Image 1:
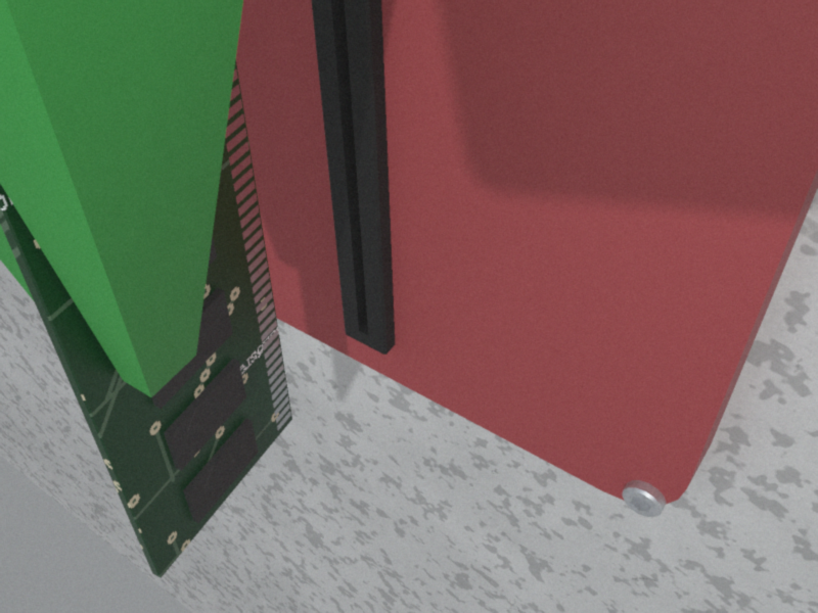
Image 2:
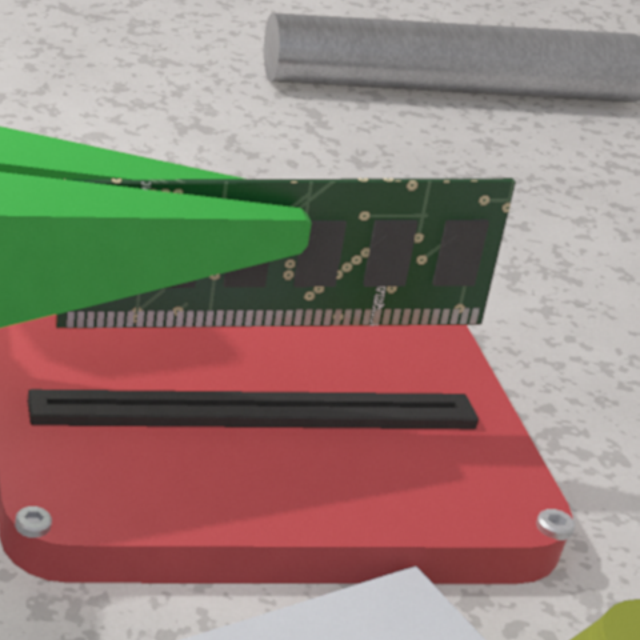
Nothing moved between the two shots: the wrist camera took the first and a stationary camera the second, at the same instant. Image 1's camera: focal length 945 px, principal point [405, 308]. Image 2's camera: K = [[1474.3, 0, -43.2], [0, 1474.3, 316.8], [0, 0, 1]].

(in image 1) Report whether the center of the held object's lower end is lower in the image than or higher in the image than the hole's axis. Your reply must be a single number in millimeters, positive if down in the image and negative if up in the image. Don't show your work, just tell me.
0.1
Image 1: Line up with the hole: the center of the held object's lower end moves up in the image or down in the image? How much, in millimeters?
0.1 mm up
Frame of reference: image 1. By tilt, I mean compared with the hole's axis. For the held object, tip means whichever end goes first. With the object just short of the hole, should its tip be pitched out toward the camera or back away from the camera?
Out toward the camera
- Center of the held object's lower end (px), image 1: [257, 219]
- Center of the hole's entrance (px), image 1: [348, 136]
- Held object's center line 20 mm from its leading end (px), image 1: [154, 318]
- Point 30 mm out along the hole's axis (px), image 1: [205, 266]
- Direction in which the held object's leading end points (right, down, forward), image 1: [0.51, -0.64, 0.57]
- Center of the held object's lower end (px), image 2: [269, 325]
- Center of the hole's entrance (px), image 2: [253, 403]
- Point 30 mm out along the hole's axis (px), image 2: [277, 283]
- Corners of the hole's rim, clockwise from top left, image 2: [54, 398], [447, 402], [450, 408], [55, 404]
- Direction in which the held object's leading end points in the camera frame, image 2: [-0.02, 0.85, 0.53]
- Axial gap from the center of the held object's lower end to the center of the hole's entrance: 20.0 mm
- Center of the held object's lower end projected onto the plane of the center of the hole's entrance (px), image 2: [253, 403]
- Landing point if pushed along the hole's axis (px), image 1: [348, 136]
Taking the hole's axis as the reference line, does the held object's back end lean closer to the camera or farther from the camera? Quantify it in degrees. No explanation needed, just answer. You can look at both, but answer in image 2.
2 deg farther
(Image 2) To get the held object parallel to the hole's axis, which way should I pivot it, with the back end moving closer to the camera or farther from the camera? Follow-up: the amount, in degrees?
2 deg closer
